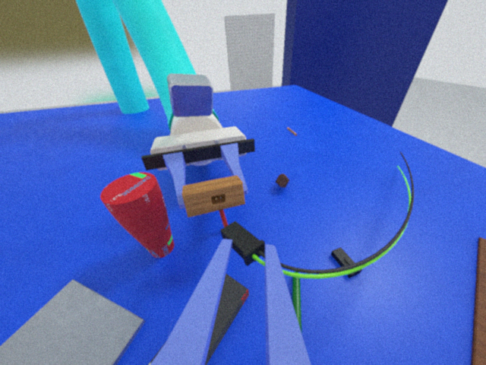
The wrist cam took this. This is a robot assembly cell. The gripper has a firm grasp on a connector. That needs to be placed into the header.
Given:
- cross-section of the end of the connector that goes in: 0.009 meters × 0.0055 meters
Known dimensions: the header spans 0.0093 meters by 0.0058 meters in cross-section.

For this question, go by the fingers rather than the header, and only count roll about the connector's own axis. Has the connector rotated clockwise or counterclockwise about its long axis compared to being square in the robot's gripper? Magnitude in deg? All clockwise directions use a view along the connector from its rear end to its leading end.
16° counterclockwise

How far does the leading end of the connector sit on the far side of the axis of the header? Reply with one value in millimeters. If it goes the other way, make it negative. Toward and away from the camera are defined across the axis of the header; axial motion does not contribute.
+2.1

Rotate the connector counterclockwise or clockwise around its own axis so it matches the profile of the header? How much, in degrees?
5° clockwise

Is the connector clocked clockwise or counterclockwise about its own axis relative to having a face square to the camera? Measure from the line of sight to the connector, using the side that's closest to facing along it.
Clockwise

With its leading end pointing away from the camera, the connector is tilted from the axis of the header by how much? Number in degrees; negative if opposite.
-7

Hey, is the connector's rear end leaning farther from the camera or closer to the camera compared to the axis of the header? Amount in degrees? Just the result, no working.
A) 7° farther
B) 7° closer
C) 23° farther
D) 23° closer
A

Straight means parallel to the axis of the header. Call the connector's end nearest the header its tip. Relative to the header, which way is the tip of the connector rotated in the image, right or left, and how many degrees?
Left, 20 degrees

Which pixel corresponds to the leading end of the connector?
x=228, y=229

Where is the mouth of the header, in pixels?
x=218, y=199

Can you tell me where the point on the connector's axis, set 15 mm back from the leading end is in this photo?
x=247, y=245

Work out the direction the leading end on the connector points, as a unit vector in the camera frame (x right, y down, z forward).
[-0.60, -0.29, 0.75]

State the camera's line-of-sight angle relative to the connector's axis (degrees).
46

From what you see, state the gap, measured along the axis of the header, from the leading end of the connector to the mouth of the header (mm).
31.6

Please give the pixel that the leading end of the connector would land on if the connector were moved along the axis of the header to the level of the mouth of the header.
x=219, y=202
